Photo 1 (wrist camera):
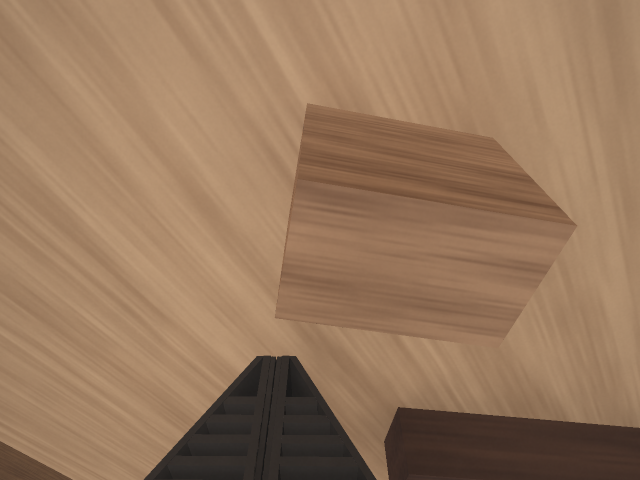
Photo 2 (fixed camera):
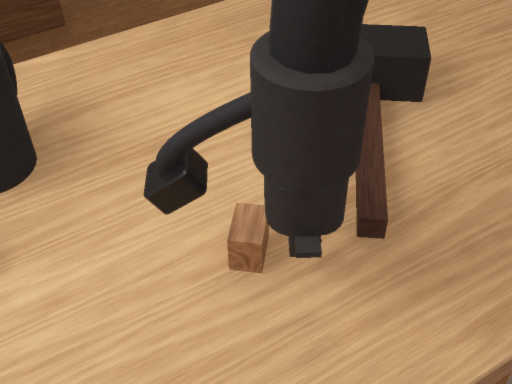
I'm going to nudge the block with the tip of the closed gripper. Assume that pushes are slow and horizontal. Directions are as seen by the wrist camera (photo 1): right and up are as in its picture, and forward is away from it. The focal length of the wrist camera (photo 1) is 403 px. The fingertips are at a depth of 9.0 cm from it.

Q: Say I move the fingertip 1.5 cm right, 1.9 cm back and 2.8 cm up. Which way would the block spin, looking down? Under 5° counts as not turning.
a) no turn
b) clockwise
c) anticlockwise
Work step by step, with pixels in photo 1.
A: The push goes from [278, 379] to [354, 258].
In photo 1, it goes mostly up.
The center of mass is at [396, 217]. Projected to the push's height, it's at [403, 243].
The push's line passes left of the center of mass.
Pushing up, left of the center of mass, turns it clockwise.
Answer: b

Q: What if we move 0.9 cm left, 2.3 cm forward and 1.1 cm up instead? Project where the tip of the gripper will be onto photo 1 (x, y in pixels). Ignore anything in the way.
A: [255, 311]

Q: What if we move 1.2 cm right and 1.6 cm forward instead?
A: [329, 358]
